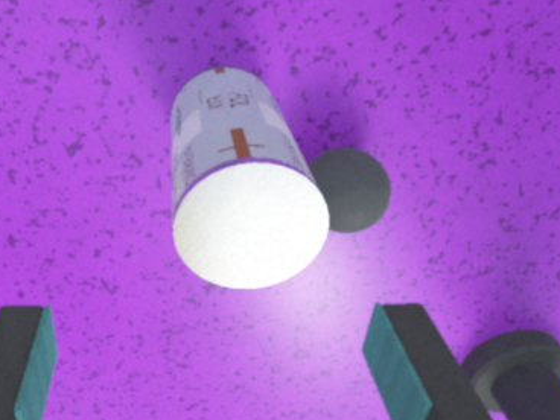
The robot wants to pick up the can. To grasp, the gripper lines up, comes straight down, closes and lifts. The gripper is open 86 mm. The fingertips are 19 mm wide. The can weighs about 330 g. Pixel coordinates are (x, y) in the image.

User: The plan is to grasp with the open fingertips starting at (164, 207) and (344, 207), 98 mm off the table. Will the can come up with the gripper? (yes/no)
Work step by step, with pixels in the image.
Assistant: Way in: clear.
The fingers overlap it by 24 mm from their tips.
Width at the pads: 66 mm
Once gripped, the pads press on it head-on.
Weight: about 330 g
Center of mass: (233, 160), 5 mm horizontally from the middle of where it's gripped
The pads can hold that.
Answer: yes
